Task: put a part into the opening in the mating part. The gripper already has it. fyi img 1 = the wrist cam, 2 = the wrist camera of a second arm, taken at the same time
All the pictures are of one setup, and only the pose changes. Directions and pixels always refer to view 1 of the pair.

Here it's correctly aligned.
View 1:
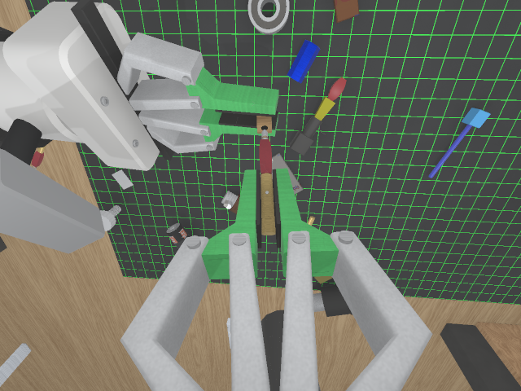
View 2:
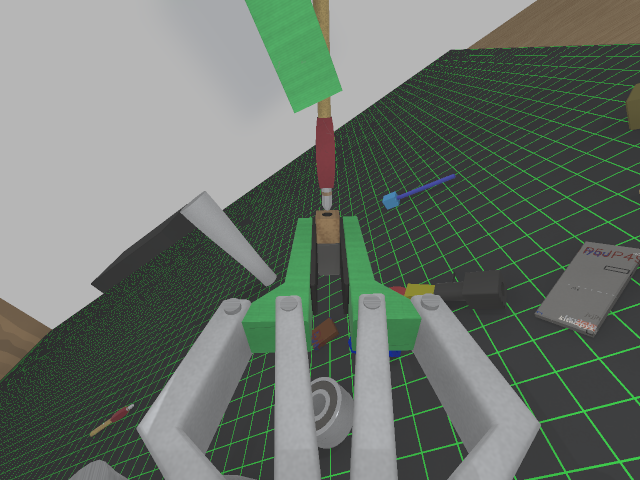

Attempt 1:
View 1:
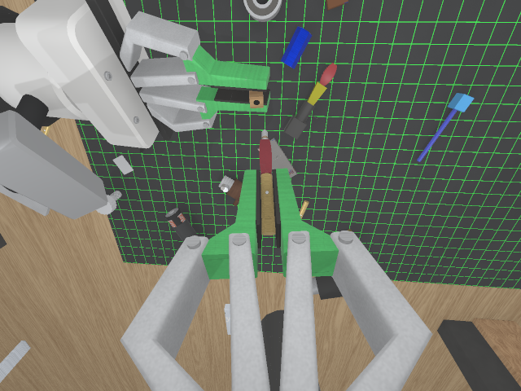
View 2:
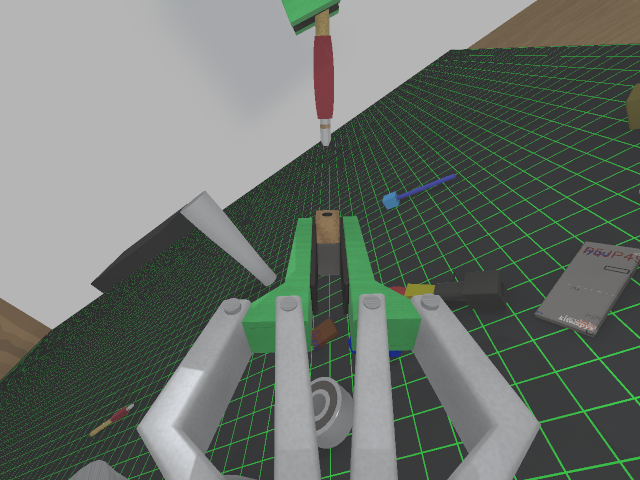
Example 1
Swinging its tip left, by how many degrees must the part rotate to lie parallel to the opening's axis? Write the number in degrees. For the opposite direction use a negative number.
0.0
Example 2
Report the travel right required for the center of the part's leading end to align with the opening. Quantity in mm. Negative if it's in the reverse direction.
-4.2
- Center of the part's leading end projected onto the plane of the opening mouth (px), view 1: (263, 102)

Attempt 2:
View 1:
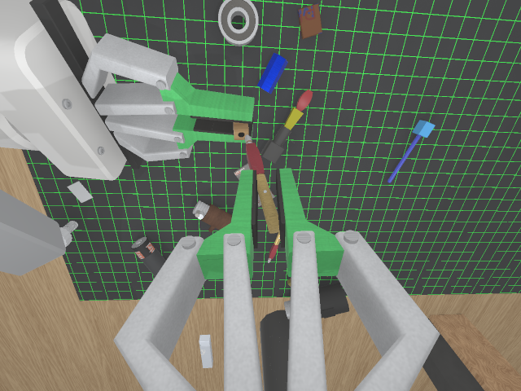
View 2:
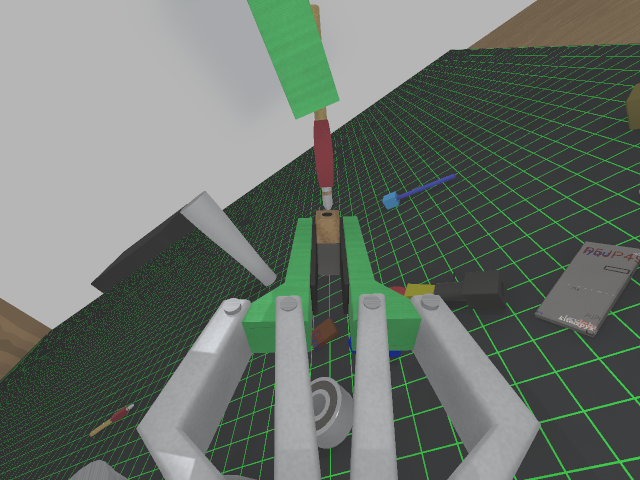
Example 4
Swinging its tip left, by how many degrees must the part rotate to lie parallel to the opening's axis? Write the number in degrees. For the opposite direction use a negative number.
-6.8
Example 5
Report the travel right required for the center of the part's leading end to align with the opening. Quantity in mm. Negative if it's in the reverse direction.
-3.2
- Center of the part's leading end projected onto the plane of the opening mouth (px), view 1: (246, 134)

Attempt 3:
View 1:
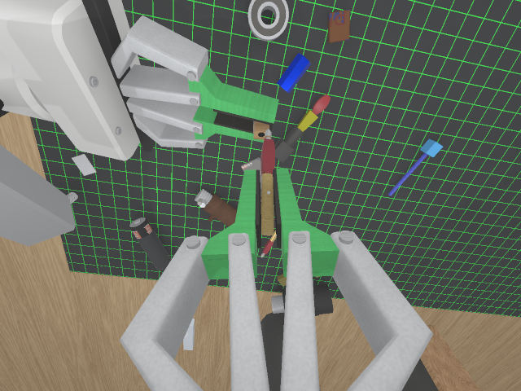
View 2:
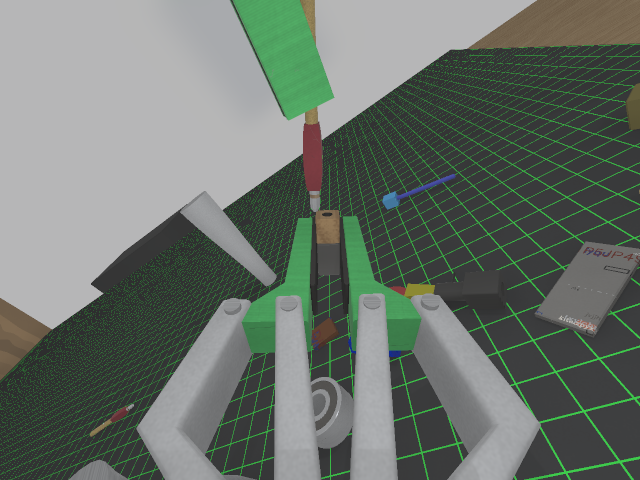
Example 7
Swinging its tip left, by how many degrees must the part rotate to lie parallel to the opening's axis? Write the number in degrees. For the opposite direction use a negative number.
2.5
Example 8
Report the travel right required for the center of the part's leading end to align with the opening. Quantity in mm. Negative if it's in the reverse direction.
-4.1
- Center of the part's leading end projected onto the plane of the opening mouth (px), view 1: (268, 129)

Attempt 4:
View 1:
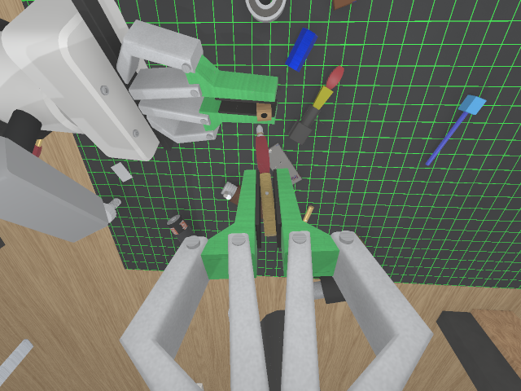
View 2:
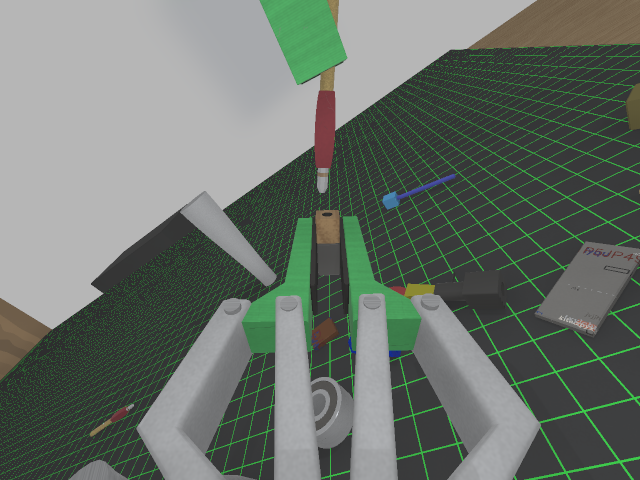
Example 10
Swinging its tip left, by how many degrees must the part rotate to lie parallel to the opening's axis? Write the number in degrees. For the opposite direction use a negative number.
-2.9
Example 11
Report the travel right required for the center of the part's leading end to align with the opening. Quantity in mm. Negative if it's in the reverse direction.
3.2
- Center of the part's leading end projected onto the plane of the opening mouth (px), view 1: (258, 113)

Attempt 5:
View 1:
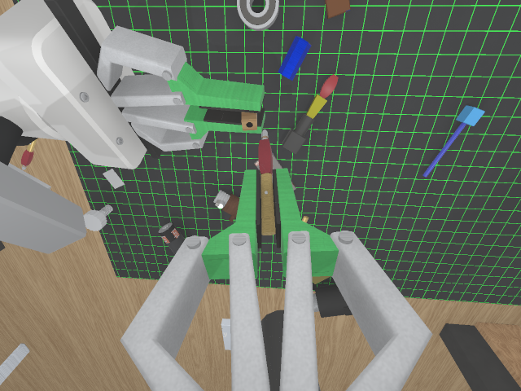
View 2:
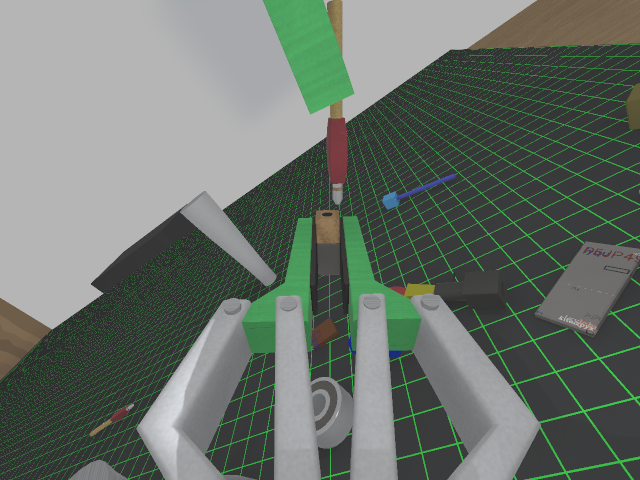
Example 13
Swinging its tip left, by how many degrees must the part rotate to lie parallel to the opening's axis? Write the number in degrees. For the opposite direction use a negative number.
0.0
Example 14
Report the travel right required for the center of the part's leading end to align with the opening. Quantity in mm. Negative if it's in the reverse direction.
-8.4
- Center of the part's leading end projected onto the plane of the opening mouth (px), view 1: (264, 129)
